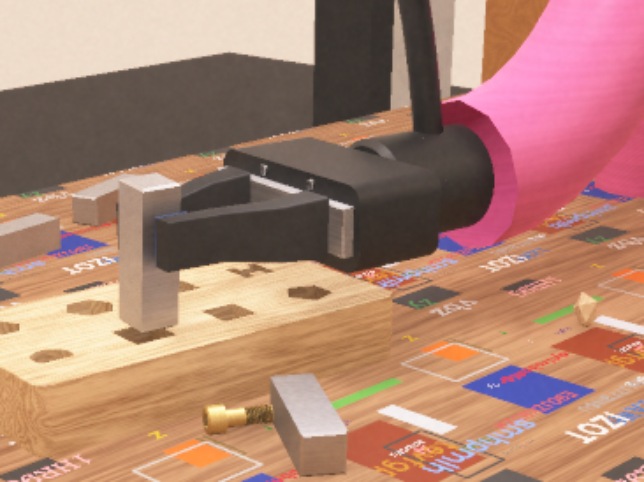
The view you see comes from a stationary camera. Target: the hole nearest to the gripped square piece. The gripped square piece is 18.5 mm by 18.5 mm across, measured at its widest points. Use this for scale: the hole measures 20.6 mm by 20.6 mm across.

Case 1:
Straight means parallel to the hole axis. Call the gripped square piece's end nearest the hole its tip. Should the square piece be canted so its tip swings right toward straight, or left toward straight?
Right
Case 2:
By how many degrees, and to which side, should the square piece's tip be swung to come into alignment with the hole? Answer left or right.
2 degrees, right
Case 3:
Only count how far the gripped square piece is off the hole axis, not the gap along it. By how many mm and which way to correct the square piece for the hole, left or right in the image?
2.1 mm left
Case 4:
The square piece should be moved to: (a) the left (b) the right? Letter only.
a
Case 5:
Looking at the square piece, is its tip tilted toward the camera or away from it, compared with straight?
away
